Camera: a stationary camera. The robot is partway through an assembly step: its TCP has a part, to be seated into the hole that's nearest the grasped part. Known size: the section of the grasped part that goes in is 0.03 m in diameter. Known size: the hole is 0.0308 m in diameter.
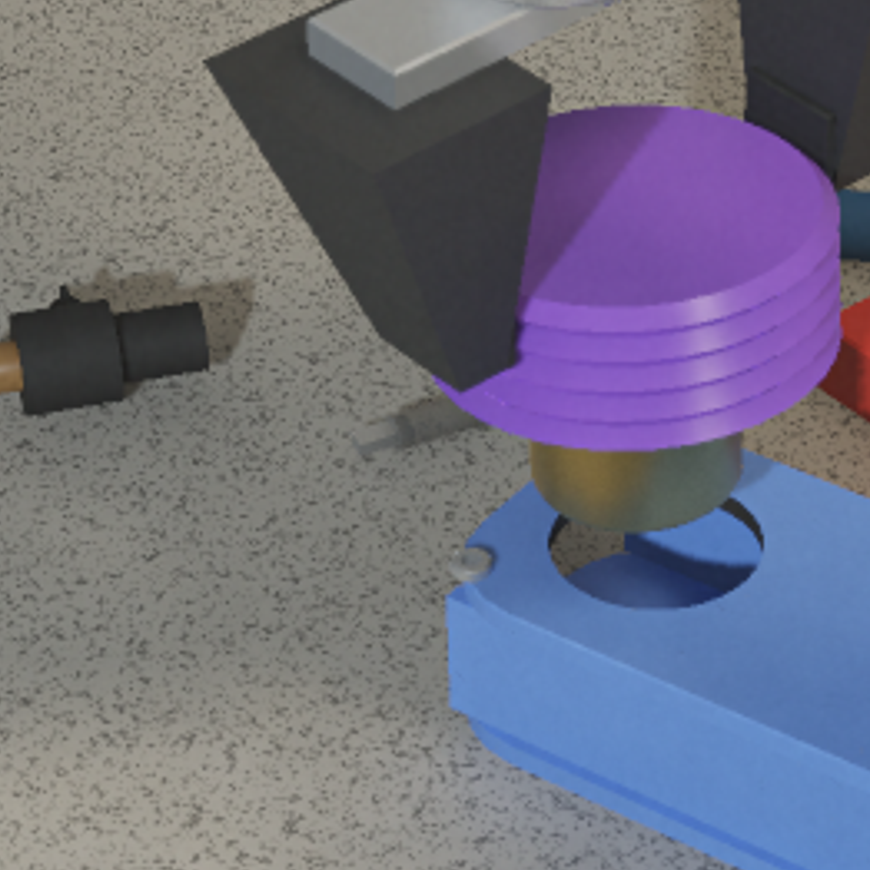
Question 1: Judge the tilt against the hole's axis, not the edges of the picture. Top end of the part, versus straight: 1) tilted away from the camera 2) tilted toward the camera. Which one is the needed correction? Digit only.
2

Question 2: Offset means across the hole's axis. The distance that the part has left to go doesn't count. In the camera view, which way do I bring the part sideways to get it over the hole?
To the right

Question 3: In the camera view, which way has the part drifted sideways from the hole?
To the left

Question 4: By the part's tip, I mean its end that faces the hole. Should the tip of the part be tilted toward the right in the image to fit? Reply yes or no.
no

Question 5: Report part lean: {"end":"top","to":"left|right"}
{"end":"top","to":"left"}

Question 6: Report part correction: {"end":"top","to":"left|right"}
{"end":"top","to":"right"}
